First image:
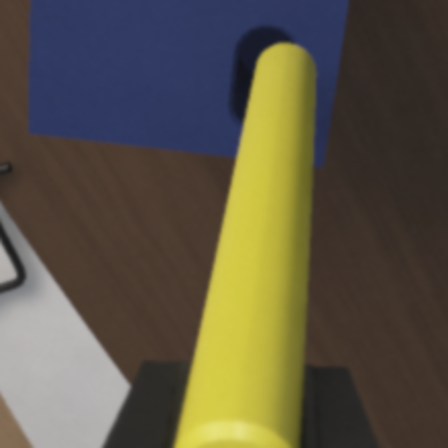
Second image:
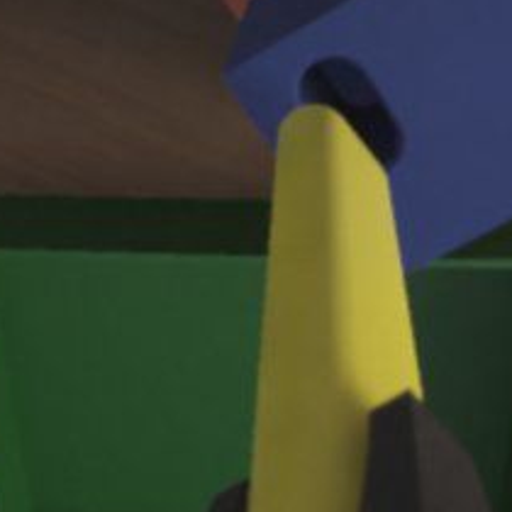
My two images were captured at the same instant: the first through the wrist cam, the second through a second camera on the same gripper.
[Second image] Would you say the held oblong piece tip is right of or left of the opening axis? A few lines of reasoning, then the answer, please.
Tip at (333, 160), opening at (349, 117)
Gap along the axis ≈ 10.9 mm
Pushed straight in, it lands at (334, 136)
Its miss has a component of 14.5 px left
Scale that way ≈ 5.53 px/mm
Offset = 14.5 / 5.53 = 2.6 mm
Answer: Left

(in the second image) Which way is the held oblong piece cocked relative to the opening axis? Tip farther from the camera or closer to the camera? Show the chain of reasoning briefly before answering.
If it were straight, the held oblong piece would be seen about 23° from end-on
It's seen about 22° from end-on
Its rear end leans 23 - 22 = 1° closer to the camera, so its tip points farther from the camera
Answer: Farther

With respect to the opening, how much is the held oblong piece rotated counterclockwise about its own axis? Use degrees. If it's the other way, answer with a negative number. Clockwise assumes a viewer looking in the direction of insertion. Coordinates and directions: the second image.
5

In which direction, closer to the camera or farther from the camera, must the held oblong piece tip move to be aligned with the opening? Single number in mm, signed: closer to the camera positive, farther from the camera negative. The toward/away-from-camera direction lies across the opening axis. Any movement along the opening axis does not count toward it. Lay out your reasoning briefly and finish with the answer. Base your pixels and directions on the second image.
The second image: tip at (333, 160), opening at (349, 117)
The first image: tip at (285, 95), opening at (264, 82)
Let g be the gap along the axis, d the offset away from the second image's camera, and s the offset to the right in the second image
s ≈ -2.6 mm
In the second image it looks 7.3 mm out along the axis: 0.36 g + 0.93 d + 0.02 s = 7.3
In the first image it looks 2.5 mm out along the axis: 0.36 g - 0.75 d - 0.55 s = 2.5
Solving: g = 10.8 mm, d = 3.7 mm
Answer: 3.7
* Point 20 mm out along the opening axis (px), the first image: (262, 118)
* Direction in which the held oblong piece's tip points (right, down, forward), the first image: [0.11, -0.42, 0.90]
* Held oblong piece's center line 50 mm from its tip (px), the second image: (340, 301)
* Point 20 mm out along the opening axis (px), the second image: (348, 161)
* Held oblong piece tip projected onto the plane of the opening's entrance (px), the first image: (285, 76)

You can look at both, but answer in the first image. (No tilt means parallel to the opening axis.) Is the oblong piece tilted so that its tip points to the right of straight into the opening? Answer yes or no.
yes

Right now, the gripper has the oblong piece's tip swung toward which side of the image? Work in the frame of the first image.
Right
